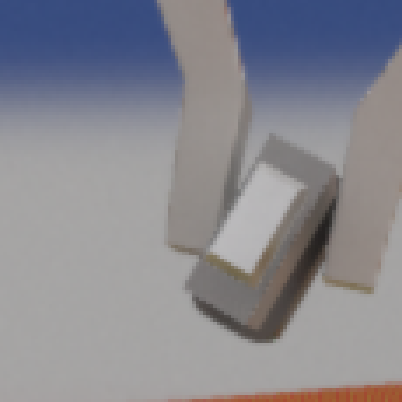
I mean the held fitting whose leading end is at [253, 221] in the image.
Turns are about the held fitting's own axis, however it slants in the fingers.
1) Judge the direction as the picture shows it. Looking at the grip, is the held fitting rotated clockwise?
yes

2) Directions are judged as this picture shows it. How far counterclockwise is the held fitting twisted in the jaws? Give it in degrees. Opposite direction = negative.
-18

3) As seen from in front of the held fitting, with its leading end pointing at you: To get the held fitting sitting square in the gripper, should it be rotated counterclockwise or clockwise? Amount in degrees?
counterclockwise, 18°

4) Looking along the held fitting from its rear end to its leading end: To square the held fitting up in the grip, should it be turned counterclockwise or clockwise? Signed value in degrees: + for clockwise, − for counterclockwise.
18
